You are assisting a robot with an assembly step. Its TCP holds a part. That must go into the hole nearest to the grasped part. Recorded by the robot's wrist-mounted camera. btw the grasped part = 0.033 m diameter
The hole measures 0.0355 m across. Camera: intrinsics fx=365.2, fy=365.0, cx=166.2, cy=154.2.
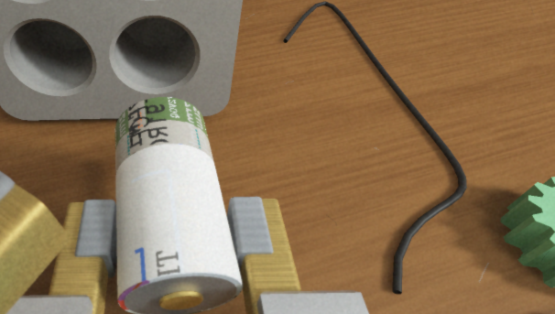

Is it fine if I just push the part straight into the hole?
No. Tilt the part's tail end 5° to the left and 2° toward the viewer, pivoting on its tip. Shift the part 2.5 mm to the left and 3.7 mm toward the viewer. Then slide it straight in.
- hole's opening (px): (154, 58)
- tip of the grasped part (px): (160, 130)
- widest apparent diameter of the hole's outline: 81 px
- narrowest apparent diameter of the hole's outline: 70 px
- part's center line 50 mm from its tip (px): (175, 258)
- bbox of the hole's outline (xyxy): [114, 20, 195, 90]
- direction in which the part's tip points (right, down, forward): [-0.10, -0.77, 0.63]
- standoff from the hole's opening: 40.7 mm
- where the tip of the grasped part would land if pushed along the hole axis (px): (160, 65)
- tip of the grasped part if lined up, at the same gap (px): (153, 122)
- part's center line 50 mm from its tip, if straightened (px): (159, 256)
